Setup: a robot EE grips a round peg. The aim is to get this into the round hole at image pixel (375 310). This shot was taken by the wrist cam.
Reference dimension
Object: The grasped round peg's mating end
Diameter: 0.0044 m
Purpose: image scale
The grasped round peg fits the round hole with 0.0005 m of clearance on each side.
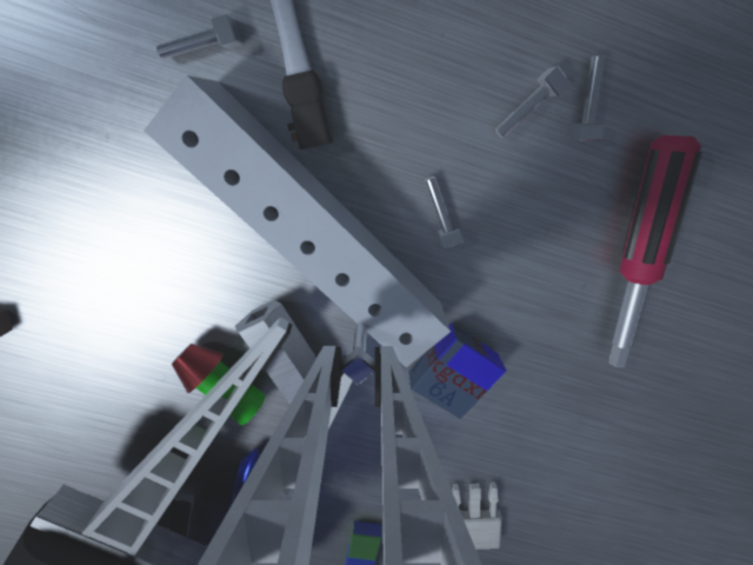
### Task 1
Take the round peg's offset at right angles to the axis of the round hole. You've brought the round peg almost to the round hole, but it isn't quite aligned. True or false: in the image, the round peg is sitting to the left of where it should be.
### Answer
True

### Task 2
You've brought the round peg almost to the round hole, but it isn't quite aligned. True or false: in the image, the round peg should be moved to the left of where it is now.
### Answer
False

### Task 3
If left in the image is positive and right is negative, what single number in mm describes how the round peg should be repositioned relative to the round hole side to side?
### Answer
-5.1 mm

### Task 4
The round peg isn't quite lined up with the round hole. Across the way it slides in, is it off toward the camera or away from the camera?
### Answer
away

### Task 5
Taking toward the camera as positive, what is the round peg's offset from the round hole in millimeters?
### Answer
-7.7 mm

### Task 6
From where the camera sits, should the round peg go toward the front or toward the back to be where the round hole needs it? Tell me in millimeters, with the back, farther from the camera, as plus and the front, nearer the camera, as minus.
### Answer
-7.7 mm
